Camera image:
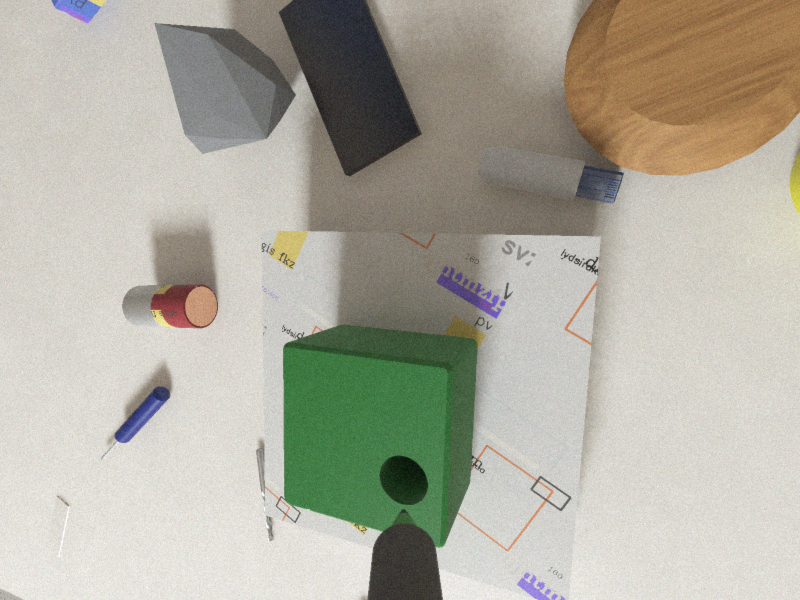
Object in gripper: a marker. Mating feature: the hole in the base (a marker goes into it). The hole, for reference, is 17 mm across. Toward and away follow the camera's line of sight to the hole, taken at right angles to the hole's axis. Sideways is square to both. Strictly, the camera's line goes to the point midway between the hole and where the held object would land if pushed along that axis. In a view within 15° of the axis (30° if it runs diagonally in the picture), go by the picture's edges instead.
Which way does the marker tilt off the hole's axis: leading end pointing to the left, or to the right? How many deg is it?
15° left
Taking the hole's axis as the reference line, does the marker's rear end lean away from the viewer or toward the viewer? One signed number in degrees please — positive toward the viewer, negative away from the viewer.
16
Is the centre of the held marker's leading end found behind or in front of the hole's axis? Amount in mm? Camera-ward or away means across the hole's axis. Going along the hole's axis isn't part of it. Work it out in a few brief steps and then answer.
Leading end at (403, 511), hole at (403, 480)
Gap along the axis ≈ 27.9 mm
Pushed straight in, it lands at (434, 461)
Its miss has a component of 34.3 px toward the viewer
Scale that way ≈ 2.69 px/mm
Offset = 34.3 / 2.69 = 12.8 mm
Answer: 12.8 mm in front
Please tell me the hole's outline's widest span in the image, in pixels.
54
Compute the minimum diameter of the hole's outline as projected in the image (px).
43
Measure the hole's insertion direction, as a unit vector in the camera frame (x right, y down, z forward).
[0.36, -0.11, 0.93]
